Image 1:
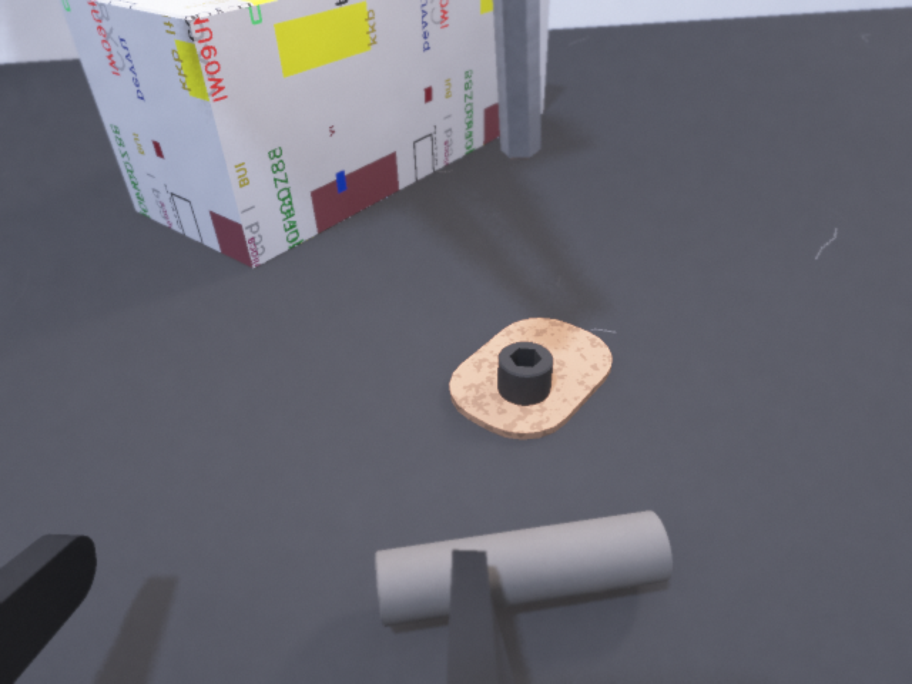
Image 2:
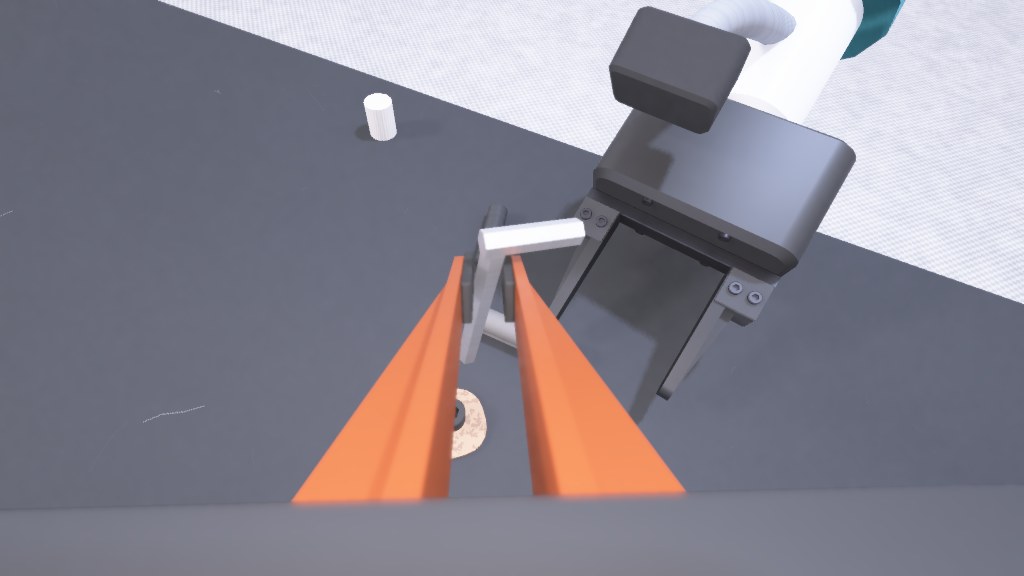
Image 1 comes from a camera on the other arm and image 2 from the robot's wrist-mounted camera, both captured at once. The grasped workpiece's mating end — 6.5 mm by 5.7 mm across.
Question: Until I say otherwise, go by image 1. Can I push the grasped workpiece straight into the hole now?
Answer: Not yet. Tilt the grasped workpiece's tail end 4° right and 5° to the far side, pivoting on its tip. Shift the grasped workpiece 2.8 mm right and 7.0 mm to the far side. Then slide it straight in.
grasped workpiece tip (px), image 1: (520, 151)
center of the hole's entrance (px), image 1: (525, 357)
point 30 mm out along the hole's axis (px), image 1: (532, 236)
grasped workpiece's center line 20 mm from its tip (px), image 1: (516, 20)
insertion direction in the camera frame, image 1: [0.02, 0.78, 0.62]
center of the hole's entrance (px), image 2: (450, 411)
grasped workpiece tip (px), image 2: (466, 356)
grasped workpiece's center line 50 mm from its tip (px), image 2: (489, 266)
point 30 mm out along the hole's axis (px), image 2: (448, 386)
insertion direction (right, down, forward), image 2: [-0.06, 0.54, 0.84]
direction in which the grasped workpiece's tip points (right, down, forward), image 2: [-0.17, 0.56, 0.81]
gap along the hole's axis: 49.4 mm
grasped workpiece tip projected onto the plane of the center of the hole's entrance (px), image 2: (467, 403)
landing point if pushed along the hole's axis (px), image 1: (511, 378)
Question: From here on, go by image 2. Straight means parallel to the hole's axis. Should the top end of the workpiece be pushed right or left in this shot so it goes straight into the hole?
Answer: Left.
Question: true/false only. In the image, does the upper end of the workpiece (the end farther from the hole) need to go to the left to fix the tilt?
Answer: true
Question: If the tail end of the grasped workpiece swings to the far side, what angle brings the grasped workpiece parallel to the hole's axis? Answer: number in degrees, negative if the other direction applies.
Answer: -1
